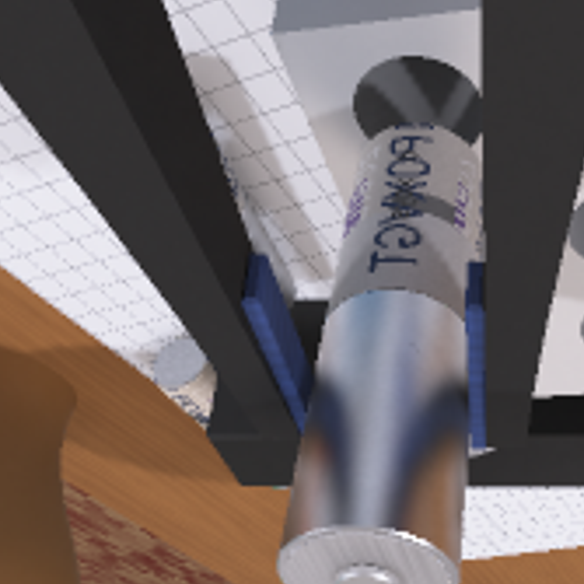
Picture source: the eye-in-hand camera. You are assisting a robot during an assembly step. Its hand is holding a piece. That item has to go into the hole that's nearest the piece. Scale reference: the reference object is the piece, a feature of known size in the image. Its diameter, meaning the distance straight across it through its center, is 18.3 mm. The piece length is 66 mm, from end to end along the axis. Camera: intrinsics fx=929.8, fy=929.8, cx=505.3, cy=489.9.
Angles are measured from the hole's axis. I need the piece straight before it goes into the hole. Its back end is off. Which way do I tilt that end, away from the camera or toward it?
Away from the camera.
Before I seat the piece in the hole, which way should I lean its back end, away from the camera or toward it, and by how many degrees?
Away from the camera, by 10 degrees.
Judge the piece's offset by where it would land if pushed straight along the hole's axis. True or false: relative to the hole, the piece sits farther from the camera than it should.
True
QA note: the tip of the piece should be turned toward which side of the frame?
Left
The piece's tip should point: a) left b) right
a
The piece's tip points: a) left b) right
b
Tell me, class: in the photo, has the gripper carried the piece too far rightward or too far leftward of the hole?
It has carried it too far rightward.
